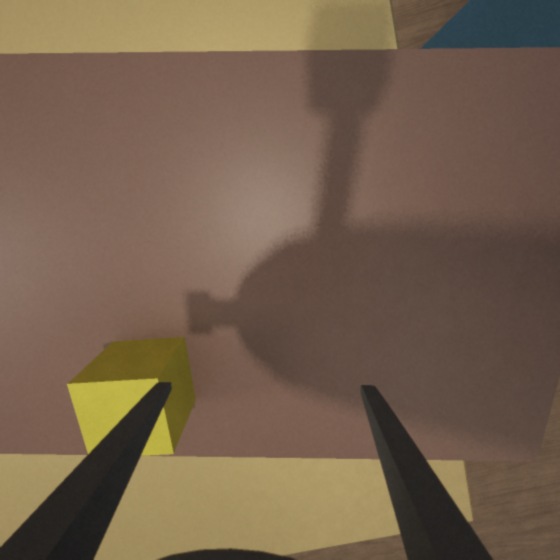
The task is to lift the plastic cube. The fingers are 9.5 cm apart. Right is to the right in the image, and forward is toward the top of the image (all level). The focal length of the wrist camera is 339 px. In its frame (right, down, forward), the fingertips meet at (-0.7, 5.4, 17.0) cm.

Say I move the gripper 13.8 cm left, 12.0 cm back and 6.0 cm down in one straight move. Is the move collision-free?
Yes.

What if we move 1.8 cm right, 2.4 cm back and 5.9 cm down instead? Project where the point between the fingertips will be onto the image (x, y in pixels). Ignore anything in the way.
(297, 367)

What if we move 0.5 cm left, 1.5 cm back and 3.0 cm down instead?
(261, 378)

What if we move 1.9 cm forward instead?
(265, 353)
